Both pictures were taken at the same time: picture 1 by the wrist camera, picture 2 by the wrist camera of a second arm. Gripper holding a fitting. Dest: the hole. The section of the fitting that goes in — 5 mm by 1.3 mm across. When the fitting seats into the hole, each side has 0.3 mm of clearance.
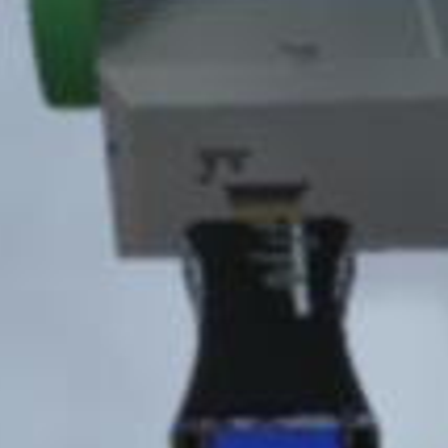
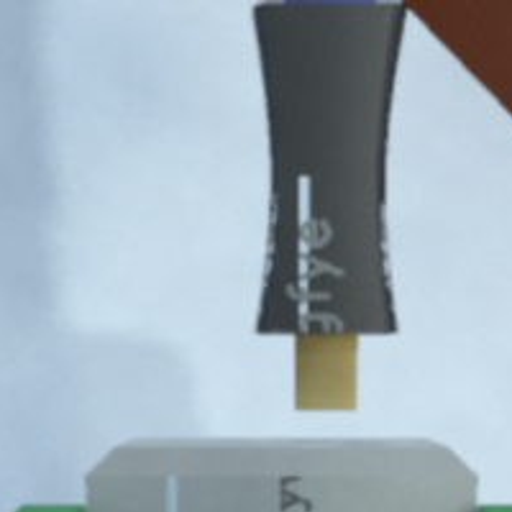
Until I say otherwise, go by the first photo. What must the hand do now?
It's lined up and straight, so guide it straight in.
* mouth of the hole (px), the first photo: (266, 198)
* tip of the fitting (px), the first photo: (267, 214)
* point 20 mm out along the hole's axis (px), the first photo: (271, 346)
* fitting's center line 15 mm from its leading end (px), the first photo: (271, 325)
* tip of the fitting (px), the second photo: (325, 410)
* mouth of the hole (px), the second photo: (324, 440)
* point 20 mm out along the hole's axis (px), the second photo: (327, 177)
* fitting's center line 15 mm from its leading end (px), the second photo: (327, 213)
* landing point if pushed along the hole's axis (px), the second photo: (324, 440)
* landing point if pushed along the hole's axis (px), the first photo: (266, 198)
